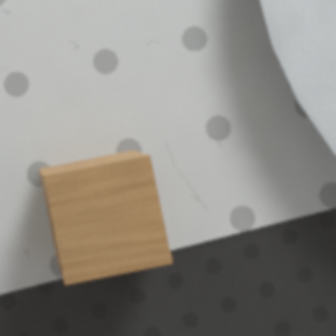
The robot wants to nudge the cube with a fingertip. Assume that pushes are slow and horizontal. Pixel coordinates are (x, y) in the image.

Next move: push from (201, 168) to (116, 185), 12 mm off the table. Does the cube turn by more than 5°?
Yes.
